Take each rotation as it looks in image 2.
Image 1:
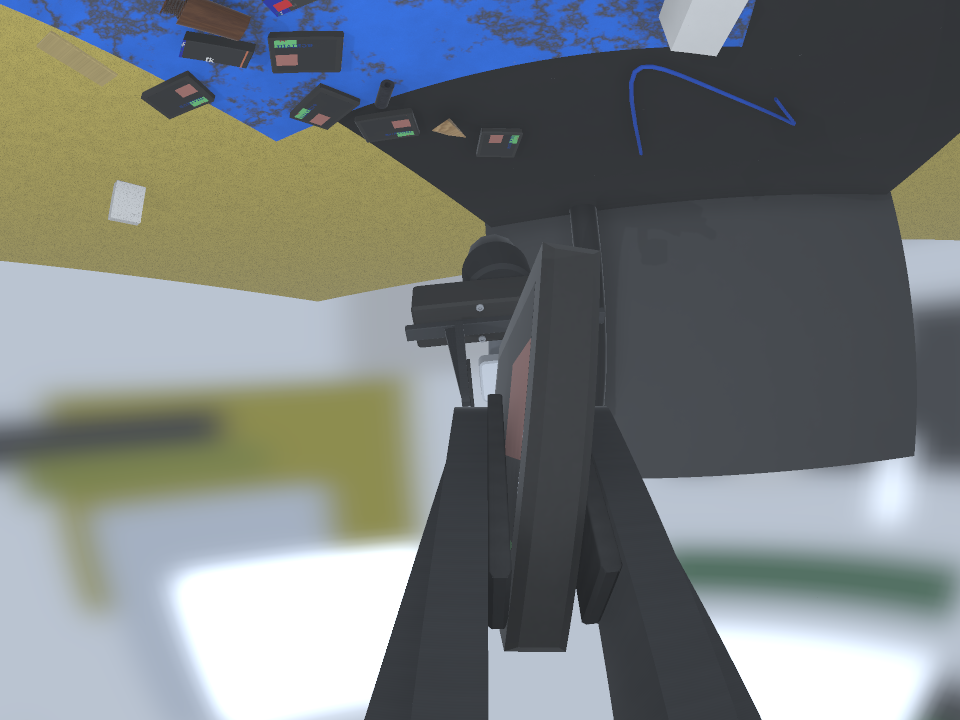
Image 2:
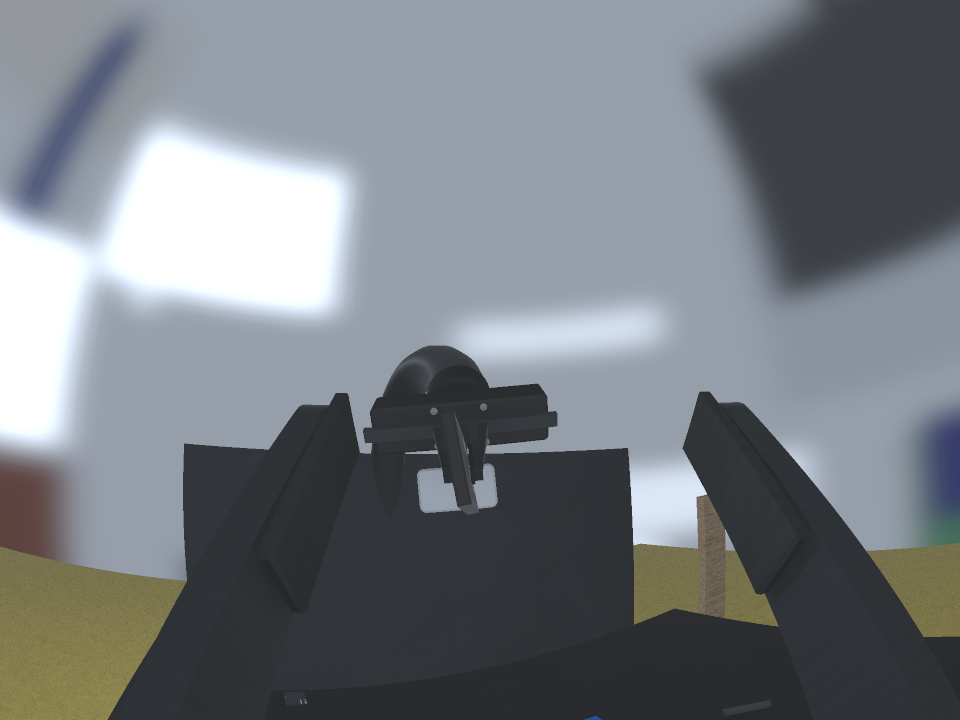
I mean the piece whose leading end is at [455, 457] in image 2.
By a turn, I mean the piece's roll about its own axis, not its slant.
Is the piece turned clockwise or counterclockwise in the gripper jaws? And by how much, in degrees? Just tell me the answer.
6° counterclockwise
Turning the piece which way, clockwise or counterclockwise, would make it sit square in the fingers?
clockwise
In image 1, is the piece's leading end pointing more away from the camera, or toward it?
away
